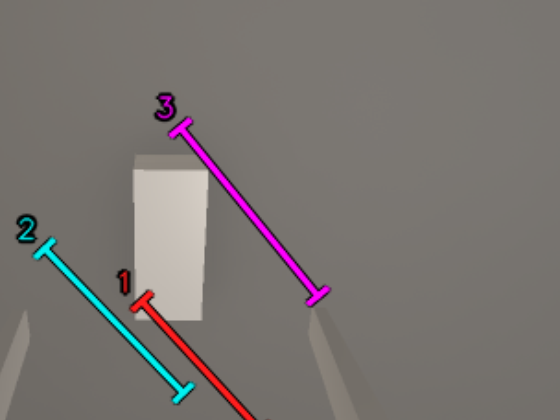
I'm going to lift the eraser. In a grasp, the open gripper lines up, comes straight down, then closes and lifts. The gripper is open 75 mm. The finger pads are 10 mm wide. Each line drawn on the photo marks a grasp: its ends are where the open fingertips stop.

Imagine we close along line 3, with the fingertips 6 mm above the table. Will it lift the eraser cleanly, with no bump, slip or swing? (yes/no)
no
